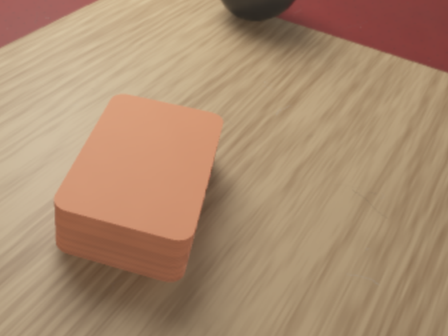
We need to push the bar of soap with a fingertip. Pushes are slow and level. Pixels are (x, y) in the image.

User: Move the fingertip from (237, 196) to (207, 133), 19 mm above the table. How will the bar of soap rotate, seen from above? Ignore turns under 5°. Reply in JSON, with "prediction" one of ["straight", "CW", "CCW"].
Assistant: {"prediction": "CCW"}
